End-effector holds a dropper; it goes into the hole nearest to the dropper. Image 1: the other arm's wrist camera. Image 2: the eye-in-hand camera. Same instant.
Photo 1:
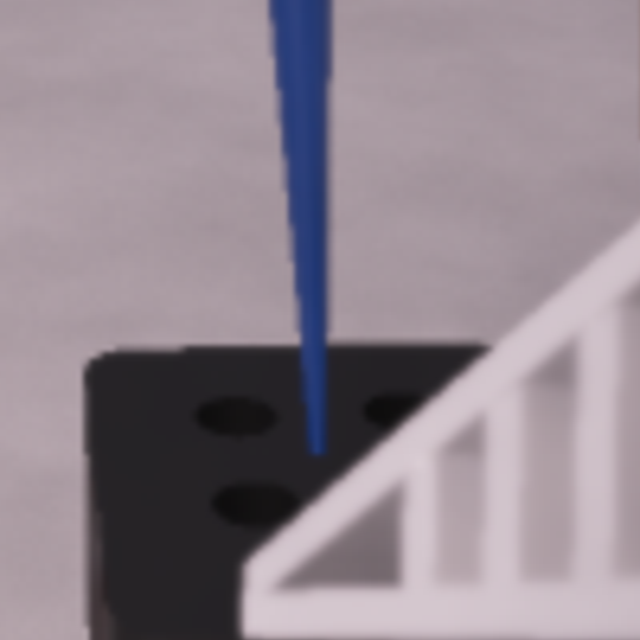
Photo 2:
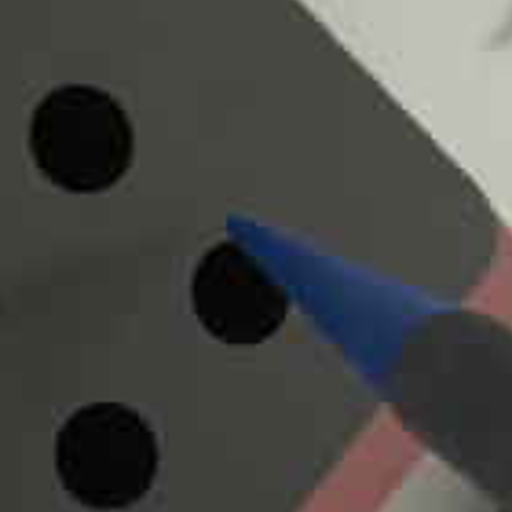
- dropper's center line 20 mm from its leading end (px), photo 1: (308, 205)
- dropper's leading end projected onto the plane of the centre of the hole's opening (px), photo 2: (204, 233)

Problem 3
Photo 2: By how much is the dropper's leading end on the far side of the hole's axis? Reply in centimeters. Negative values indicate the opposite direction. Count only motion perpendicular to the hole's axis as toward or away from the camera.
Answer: -0.2

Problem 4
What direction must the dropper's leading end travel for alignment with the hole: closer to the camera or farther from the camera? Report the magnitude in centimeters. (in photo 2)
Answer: 0.2 cm farther

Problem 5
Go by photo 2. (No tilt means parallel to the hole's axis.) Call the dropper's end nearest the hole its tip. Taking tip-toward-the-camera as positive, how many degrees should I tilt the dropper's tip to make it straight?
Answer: 13 degrees

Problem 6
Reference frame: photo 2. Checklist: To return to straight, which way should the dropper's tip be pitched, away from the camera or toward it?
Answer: The tip should be pitched 13° toward the camera.
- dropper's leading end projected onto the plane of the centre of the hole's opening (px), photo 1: (314, 510)
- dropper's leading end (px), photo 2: (233, 225)
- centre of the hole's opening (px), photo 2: (240, 292)
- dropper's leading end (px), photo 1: (317, 453)
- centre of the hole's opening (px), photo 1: (256, 504)
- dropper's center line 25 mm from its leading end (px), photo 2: (321, 286)
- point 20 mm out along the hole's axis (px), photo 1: (264, 283)
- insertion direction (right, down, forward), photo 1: [-0.01, 0.80, 0.60]
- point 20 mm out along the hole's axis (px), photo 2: (361, 267)

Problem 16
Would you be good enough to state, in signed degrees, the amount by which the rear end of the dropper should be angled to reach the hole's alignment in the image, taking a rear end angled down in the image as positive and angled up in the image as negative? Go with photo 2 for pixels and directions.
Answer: -11°

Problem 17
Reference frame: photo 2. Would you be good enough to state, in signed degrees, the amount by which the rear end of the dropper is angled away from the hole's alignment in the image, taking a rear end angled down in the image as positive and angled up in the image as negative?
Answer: +11°
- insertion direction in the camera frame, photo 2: [-0.47, -0.03, 0.88]
